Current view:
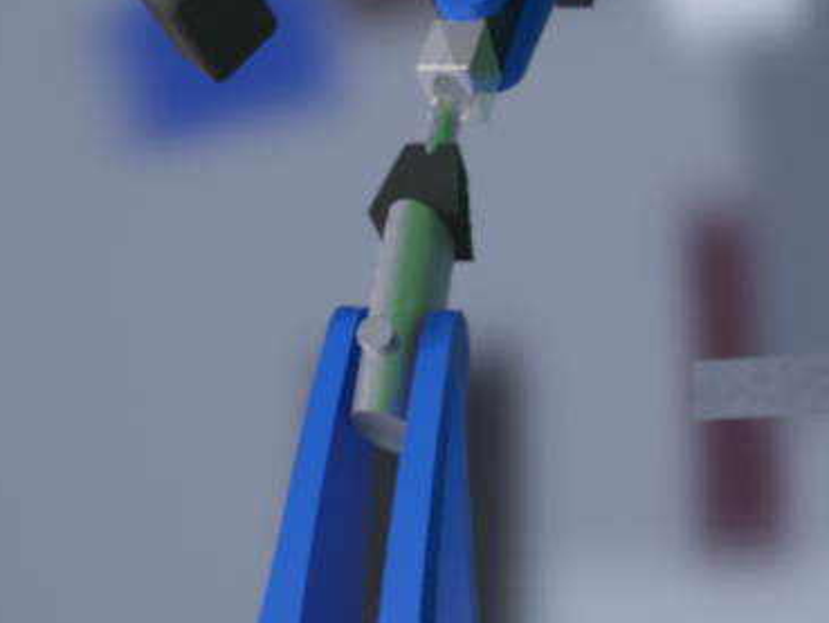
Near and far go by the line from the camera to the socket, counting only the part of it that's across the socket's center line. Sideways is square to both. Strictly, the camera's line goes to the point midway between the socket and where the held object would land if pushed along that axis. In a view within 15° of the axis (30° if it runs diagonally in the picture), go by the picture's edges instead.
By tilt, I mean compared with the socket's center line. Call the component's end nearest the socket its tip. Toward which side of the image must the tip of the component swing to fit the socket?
Right

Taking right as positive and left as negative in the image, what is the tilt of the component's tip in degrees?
-5°

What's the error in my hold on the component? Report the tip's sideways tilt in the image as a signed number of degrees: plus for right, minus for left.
-5°
